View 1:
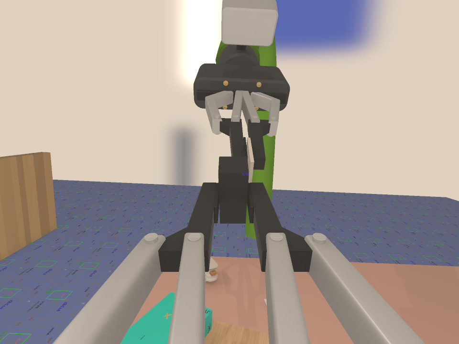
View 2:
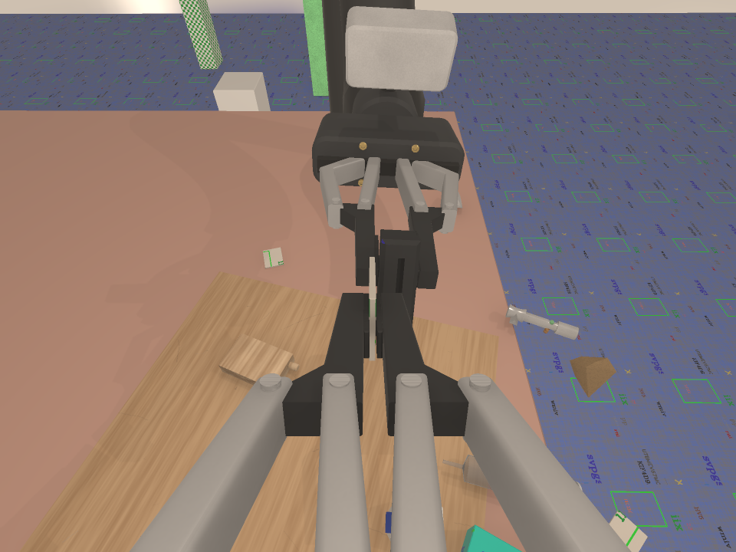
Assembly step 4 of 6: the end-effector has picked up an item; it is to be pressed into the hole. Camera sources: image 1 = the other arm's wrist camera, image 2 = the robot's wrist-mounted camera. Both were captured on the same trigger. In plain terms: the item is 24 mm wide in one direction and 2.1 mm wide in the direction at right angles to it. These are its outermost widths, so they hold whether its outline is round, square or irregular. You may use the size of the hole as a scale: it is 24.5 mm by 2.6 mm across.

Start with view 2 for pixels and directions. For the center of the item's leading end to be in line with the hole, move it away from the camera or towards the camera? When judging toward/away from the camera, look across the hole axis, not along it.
Away
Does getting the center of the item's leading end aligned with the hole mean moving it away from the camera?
Yes
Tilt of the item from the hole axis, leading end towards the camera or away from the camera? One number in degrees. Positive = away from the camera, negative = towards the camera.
-5
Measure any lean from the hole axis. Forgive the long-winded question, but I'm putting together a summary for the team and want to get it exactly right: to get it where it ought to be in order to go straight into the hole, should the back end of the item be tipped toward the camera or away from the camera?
Toward
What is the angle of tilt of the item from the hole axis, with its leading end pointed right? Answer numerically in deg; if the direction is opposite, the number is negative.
1
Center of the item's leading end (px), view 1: (250, 178)
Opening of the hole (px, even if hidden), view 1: (232, 181)
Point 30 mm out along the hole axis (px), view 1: (231, 153)
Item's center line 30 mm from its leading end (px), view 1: (247, 154)
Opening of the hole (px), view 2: (399, 287)
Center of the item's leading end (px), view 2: (371, 284)
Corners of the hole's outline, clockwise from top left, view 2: (398, 258), (404, 258), (399, 314), (393, 314)
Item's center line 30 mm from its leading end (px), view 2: (372, 327)
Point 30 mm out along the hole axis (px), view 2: (406, 324)
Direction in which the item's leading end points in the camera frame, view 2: [0.00, -0.45, 0.90]
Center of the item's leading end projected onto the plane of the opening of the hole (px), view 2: (371, 283)
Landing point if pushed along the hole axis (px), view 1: (250, 180)
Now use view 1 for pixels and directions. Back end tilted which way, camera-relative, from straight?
Away from the camera.
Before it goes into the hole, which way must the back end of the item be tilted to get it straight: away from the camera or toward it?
The back end must be tilted 5° toward the camera.
